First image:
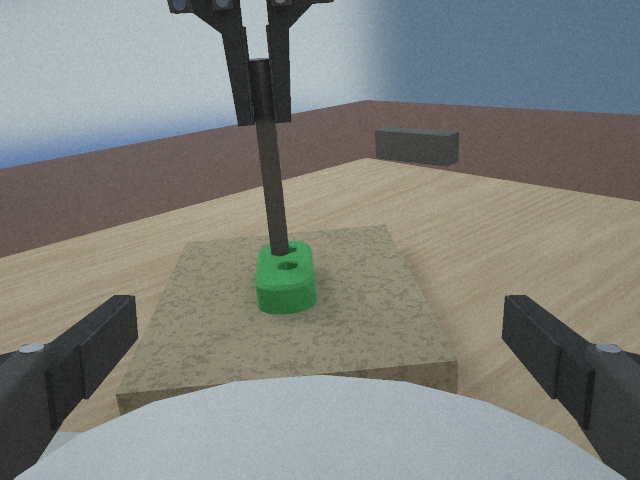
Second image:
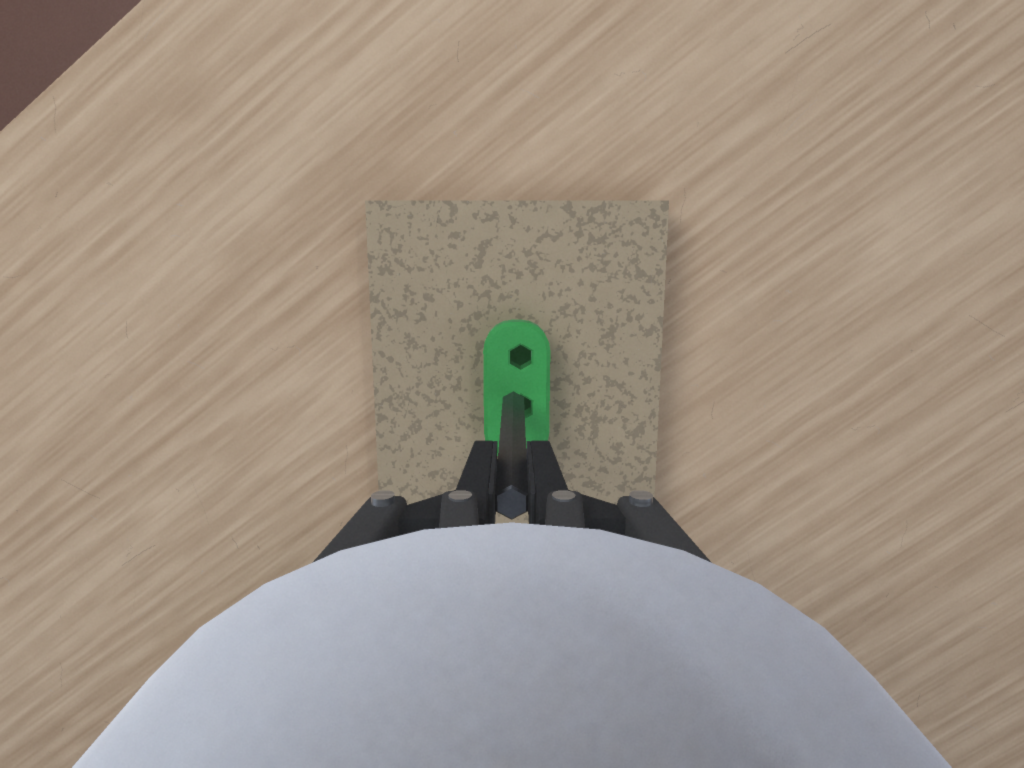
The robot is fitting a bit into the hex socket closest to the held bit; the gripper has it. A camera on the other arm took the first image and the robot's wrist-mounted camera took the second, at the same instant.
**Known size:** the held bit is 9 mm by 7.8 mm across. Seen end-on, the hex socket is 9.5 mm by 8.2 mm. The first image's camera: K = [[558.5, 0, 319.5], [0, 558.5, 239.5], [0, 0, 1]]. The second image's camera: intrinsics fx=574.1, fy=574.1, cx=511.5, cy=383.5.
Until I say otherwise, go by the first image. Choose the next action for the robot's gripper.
Tilt the bit's rear end 4° further from the camera, pivoting on its tip. Shift the bit 0.0026 m to the right and 0.0031 m nearer to the camera. Then slide it straight in.
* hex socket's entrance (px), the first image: [287, 265]
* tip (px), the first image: [280, 252]
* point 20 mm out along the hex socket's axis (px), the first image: [283, 221]
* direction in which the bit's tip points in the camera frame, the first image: [0.07, 0.91, 0.42]
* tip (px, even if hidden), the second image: [513, 402]
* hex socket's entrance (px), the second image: [520, 407]
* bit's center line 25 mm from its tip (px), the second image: [512, 424]
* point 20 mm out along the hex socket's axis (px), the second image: [521, 420]
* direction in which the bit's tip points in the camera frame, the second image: [0.01, -0.26, 0.97]
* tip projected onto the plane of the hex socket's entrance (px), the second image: [513, 399]
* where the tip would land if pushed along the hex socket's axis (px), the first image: [281, 263]
